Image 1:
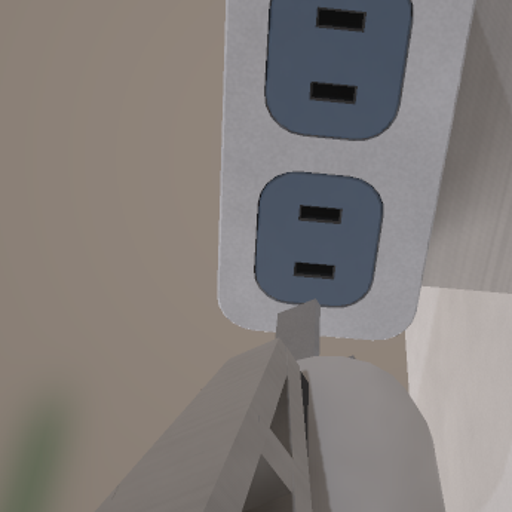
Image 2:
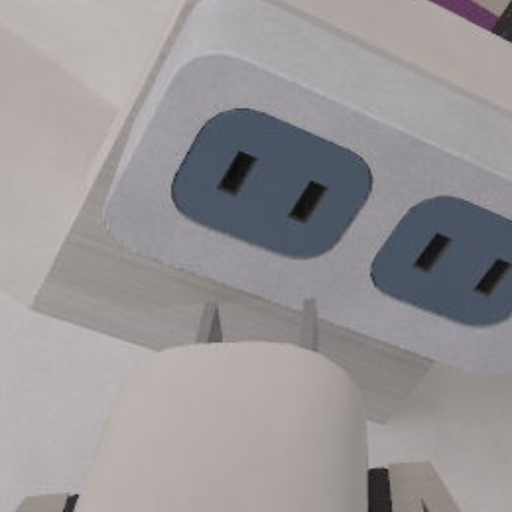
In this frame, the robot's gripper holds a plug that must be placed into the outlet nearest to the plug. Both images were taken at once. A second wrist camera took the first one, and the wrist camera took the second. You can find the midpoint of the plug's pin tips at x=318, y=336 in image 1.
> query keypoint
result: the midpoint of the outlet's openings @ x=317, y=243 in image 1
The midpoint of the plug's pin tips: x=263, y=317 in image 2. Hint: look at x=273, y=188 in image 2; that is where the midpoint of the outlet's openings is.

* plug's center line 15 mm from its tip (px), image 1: x=316, y=421
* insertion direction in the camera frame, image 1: [0.00, -0.39, 0.92]
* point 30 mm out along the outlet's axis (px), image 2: x=266, y=330
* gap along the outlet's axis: 26.9 mm
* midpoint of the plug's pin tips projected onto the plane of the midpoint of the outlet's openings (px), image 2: x=270, y=192
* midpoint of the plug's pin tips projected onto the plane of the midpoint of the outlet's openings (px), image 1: x=322, y=243
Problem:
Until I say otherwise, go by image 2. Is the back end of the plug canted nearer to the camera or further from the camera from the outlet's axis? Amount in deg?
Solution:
1° nearer
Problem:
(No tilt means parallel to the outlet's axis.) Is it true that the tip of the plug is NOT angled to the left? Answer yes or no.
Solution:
yes
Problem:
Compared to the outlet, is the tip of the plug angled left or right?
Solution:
Right.
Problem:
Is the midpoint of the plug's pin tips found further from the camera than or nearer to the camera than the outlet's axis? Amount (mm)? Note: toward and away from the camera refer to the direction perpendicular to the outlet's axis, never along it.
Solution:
0.9 mm further
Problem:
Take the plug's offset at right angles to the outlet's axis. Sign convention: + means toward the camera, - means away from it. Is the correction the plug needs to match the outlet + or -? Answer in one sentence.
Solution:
The correction is +.
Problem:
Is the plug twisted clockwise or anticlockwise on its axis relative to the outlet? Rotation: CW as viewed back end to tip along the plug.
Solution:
anticlockwise
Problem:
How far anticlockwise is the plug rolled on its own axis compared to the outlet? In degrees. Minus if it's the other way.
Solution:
32
